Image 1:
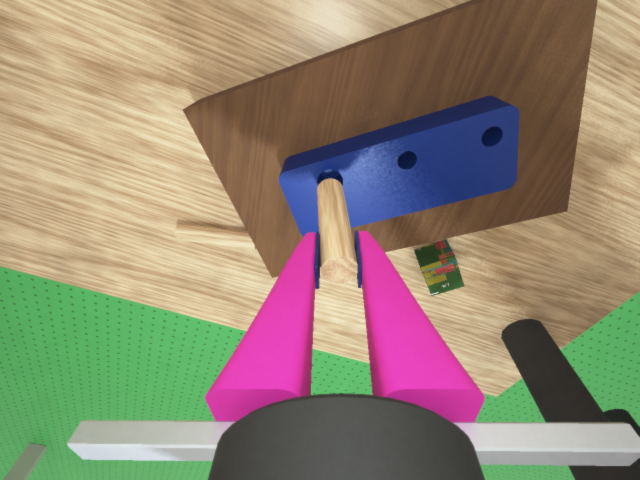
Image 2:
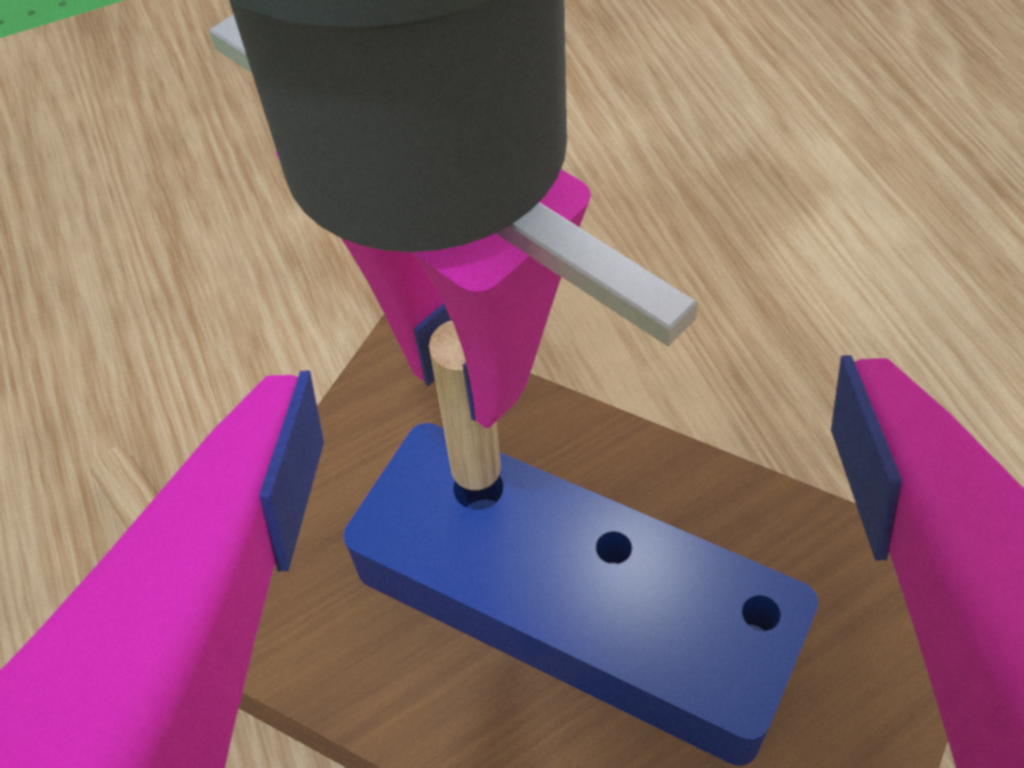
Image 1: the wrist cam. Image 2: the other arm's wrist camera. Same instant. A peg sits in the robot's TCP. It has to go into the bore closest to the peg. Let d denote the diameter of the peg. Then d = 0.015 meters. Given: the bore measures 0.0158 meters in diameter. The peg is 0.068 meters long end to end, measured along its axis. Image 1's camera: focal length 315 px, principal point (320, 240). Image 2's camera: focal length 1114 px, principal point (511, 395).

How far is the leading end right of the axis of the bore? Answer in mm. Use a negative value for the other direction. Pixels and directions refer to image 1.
0.0
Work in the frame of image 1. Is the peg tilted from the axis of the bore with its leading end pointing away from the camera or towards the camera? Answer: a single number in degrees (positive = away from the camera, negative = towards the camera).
-1
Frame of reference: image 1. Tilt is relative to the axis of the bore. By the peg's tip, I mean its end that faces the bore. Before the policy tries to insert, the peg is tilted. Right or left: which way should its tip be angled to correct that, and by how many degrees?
Right, 3 degrees
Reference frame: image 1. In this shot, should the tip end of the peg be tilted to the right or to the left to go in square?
It should be tilted to the right.
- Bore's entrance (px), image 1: (330, 182)
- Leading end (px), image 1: (330, 190)
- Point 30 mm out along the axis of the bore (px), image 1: (329, 206)
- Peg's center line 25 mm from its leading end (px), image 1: (332, 213)
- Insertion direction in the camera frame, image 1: [0.03, -0.57, 0.82]
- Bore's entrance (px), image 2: (478, 487)
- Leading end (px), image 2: (475, 467)
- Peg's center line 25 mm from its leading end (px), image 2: (470, 427)
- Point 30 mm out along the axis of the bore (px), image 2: (469, 436)
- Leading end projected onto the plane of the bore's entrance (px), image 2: (479, 486)
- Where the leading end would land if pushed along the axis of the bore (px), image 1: (330, 181)
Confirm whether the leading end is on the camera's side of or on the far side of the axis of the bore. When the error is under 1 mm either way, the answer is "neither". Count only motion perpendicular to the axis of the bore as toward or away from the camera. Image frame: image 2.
neither
